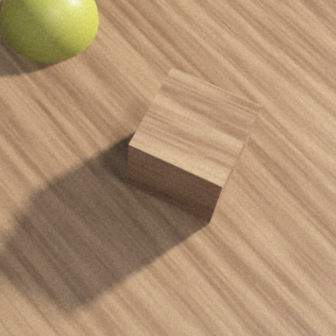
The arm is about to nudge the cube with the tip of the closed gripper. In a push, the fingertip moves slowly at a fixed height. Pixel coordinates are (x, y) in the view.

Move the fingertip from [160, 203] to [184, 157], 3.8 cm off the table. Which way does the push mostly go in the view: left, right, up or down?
up

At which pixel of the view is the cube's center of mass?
[191, 147]

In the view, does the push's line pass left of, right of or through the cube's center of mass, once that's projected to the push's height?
Through it

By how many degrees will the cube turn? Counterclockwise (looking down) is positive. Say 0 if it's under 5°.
0
